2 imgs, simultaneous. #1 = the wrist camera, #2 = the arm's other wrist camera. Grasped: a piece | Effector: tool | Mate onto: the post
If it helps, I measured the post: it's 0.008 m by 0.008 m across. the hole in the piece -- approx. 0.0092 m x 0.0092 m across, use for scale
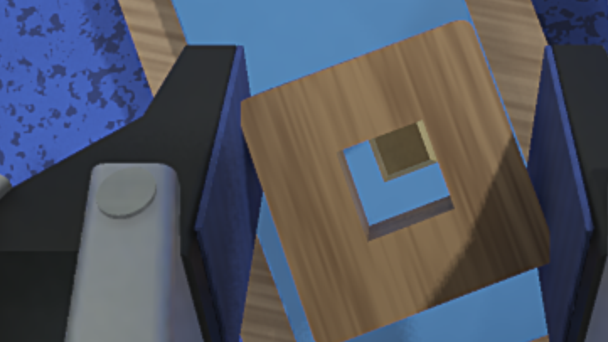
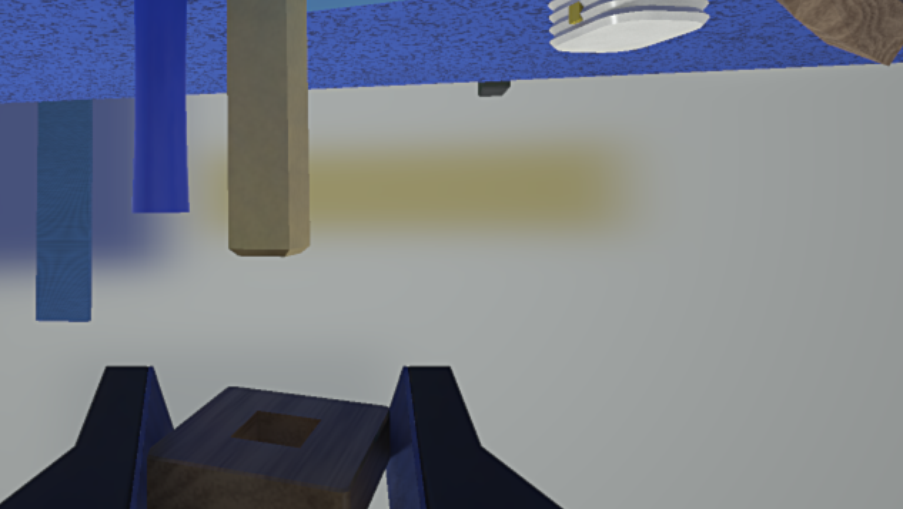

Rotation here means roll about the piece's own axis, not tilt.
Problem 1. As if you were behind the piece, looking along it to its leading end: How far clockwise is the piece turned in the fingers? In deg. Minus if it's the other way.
-20

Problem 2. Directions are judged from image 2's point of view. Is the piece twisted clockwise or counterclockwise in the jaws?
clockwise
